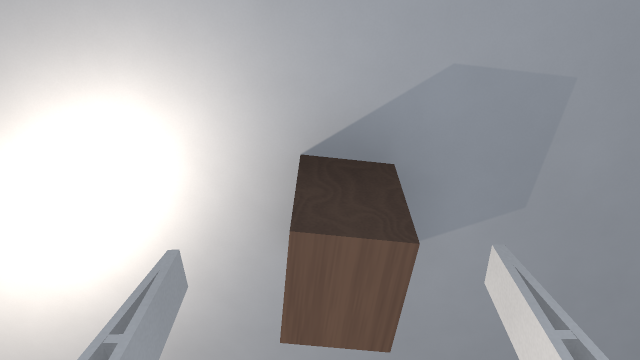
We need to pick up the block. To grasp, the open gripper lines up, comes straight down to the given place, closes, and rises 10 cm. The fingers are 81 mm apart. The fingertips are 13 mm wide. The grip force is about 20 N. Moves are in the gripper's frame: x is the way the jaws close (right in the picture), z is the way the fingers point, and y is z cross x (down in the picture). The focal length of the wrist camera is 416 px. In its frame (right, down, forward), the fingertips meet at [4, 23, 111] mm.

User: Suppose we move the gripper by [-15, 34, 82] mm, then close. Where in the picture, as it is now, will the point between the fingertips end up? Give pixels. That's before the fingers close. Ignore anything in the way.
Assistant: [301, 210]

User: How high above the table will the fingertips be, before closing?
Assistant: 25 mm

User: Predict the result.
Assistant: A finger hits the block on the way in.

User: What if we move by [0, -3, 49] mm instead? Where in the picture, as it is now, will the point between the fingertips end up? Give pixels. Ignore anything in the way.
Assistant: [332, 172]

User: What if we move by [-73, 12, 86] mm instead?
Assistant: [176, 169]

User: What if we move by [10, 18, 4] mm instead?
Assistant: [370, 305]

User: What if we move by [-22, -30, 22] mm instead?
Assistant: [254, 131]
